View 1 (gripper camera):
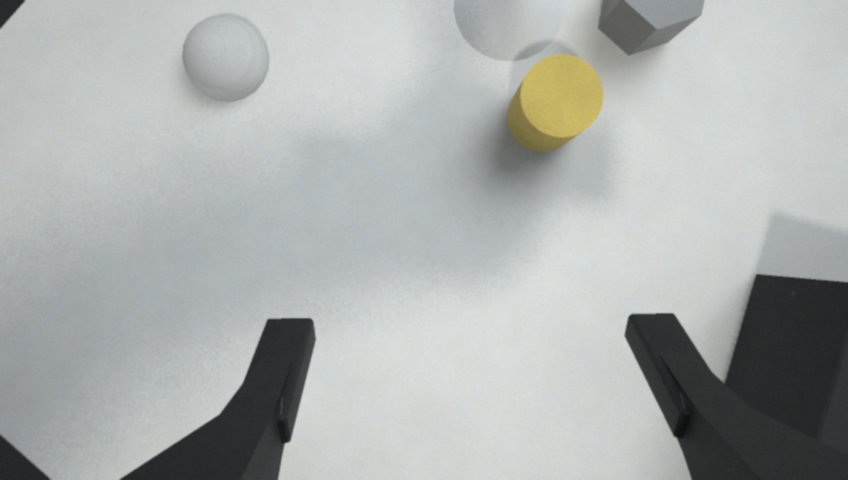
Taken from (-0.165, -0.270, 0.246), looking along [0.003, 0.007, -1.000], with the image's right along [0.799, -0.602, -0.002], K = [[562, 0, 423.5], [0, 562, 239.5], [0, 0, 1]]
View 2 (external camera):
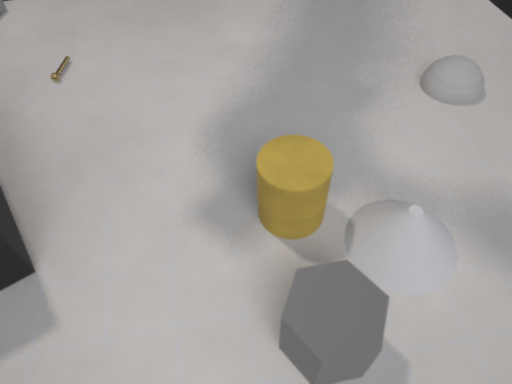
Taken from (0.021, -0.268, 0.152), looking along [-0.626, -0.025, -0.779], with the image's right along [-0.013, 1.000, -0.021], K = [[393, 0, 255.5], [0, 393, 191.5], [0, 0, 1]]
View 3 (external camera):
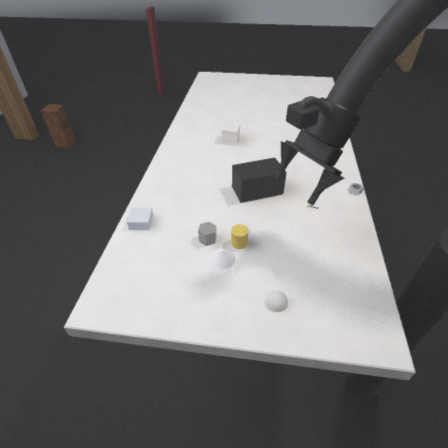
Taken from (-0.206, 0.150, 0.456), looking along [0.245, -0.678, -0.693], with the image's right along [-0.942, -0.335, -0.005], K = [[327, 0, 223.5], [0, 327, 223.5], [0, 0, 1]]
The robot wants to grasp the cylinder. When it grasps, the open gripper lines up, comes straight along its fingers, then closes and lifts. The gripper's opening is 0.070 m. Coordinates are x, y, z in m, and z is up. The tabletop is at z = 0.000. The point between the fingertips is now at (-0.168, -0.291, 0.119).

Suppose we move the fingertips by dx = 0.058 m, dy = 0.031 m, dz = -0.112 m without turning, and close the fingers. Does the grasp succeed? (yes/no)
no

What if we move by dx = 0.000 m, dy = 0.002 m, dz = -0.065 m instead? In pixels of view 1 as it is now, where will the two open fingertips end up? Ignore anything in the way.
(349, 296) and (554, 293)

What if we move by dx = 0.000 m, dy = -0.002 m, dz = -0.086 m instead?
(361, 298) and (547, 295)
